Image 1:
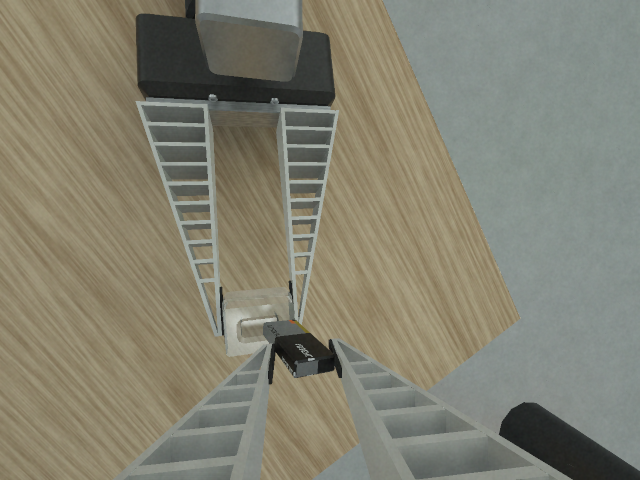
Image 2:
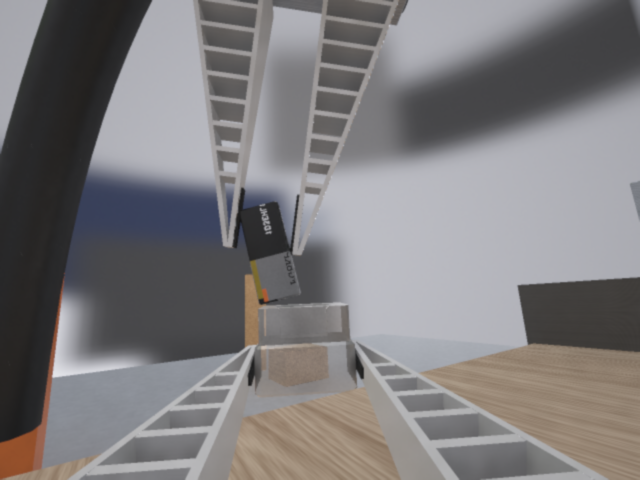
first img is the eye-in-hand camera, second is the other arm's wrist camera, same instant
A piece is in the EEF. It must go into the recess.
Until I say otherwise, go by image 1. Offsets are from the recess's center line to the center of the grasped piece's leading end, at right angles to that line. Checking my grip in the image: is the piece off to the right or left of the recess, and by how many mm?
Right, 9.2 mm
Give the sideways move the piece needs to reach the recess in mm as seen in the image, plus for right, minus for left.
-9.2 mm
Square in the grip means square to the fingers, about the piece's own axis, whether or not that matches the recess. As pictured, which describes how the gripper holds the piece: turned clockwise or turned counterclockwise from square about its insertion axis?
It's held turned clockwise from square.
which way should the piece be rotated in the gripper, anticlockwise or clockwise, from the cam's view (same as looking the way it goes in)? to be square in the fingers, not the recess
anticlockwise
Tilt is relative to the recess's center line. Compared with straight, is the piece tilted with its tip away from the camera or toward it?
It's tilted with its tip toward the camera.
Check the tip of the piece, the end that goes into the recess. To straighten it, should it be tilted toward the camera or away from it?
Away from it
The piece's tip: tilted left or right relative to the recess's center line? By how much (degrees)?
left, 11.2 deg
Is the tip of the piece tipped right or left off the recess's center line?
left
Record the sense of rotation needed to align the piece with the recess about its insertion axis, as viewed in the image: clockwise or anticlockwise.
anticlockwise
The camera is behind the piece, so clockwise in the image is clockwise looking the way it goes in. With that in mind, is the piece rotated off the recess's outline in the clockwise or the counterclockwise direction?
It's rotated off in the clockwise direction.
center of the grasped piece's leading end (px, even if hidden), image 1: x=279, y=326
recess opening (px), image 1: x=260, y=329
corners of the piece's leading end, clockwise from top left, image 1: x=264, y=323, x=294, y=320, x=293, y=330, x=263, y=333
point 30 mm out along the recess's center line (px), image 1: x=265, y=355
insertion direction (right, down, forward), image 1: [-0.23, -0.08, 0.97]
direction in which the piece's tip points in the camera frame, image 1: [-0.43, -0.11, 0.90]
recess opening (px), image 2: x=303, y=305
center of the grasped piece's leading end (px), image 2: x=280, y=300
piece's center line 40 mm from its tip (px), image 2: x=259, y=209
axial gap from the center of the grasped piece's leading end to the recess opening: 2.6 mm
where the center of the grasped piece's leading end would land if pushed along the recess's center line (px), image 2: x=280, y=306
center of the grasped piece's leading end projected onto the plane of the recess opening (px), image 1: x=278, y=325
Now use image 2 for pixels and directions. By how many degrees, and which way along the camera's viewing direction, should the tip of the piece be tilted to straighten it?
3.1° away from the camera
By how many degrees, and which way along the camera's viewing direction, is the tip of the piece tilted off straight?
3.1° toward the camera
